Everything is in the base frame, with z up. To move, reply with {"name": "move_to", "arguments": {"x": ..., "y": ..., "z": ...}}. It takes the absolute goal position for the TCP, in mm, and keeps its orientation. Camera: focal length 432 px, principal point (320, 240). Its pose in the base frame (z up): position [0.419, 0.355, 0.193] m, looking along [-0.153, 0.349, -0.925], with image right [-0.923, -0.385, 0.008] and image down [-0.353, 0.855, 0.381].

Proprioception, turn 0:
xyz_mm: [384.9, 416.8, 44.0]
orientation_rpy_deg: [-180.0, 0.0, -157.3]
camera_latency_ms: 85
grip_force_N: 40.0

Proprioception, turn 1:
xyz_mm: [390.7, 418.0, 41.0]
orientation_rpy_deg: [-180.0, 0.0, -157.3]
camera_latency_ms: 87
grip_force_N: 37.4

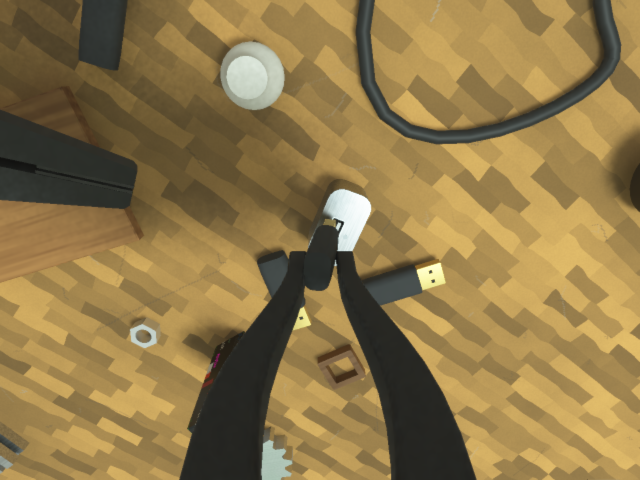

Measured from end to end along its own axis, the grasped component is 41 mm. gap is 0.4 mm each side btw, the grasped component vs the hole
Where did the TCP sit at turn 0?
[384.9, 416.8, 44.0]

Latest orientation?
[-180.0, 0.0, -157.3]

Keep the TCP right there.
{"name": "move_to", "arguments": {"x": 390.7, "y": 418.0, "z": 41.0}}

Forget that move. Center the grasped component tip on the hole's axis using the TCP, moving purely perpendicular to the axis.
{"name": "move_to", "arguments": {"x": 388.4, "y": 418.5, "z": 41.0}}
